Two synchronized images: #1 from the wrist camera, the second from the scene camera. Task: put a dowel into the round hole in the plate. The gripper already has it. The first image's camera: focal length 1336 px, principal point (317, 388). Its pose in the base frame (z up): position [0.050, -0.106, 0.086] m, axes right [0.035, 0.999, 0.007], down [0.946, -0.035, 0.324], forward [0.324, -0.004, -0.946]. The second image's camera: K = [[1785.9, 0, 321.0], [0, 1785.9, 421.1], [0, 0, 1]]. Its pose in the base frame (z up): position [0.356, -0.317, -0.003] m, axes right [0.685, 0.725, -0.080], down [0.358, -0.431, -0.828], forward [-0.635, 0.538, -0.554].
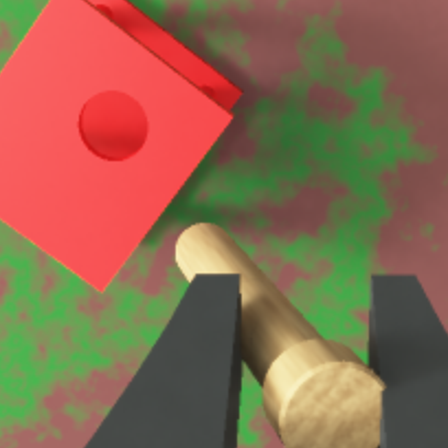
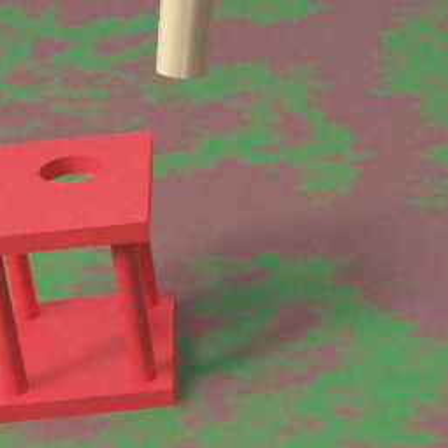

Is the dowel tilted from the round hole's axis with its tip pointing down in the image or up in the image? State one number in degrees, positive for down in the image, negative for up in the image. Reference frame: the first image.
0
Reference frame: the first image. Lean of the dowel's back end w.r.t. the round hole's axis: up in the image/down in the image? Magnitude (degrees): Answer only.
0 degrees
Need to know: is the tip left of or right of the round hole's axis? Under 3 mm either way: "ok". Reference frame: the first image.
Right
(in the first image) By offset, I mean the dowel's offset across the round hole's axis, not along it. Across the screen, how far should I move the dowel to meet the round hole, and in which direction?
17.0 mm to the left
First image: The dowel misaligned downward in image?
Yes
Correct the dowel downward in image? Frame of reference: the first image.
No
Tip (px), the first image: (204, 251)
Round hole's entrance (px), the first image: (113, 126)
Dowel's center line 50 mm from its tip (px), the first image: (269, 333)
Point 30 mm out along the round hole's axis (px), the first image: (86, 153)
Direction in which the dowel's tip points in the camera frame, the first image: [-0.25, -0.31, 0.92]
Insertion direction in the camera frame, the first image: [-0.01, -0.32, 0.95]
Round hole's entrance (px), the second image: (70, 168)
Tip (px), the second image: (182, 72)
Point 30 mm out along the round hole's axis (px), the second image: (44, 23)
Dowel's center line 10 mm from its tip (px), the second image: (186, 19)
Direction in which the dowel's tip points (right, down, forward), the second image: [-0.10, 0.91, 0.41]
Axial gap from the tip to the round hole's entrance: 19.3 mm
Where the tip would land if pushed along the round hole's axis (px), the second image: (194, 164)
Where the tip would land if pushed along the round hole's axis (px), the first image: (212, 227)
